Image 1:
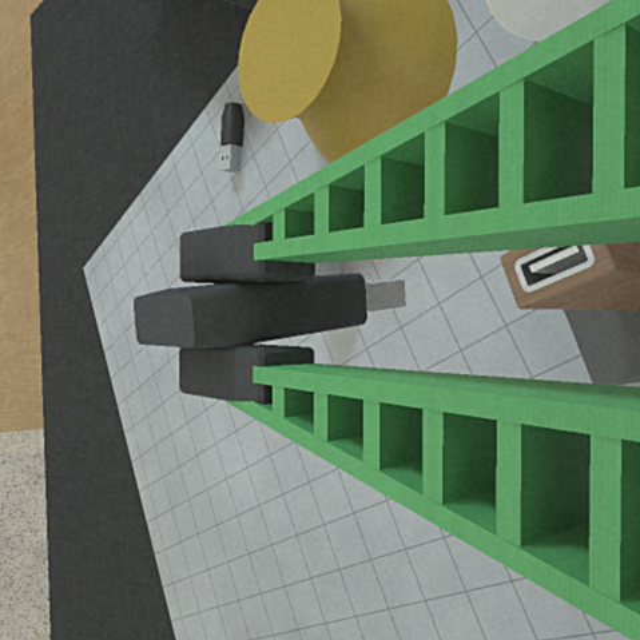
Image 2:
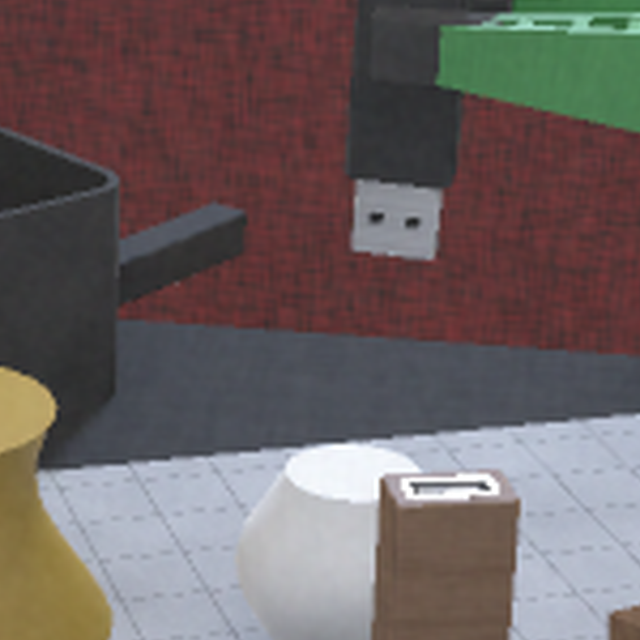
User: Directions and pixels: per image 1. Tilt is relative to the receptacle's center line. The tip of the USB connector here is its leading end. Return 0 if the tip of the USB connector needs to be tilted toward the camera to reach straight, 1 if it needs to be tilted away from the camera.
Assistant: 0
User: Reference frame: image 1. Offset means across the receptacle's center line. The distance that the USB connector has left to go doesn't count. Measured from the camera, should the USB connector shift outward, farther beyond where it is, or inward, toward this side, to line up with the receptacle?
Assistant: Inward
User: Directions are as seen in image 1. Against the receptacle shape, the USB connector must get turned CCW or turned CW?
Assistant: CCW
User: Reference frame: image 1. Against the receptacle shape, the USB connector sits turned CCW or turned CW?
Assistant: CW
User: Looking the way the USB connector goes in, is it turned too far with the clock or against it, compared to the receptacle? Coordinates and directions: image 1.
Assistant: With it
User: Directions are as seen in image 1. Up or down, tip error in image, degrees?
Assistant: Up 5°
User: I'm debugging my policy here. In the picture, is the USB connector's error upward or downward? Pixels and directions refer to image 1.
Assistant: Downward
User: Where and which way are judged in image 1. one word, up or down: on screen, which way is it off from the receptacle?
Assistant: down
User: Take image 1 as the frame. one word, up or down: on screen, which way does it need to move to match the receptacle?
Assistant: up
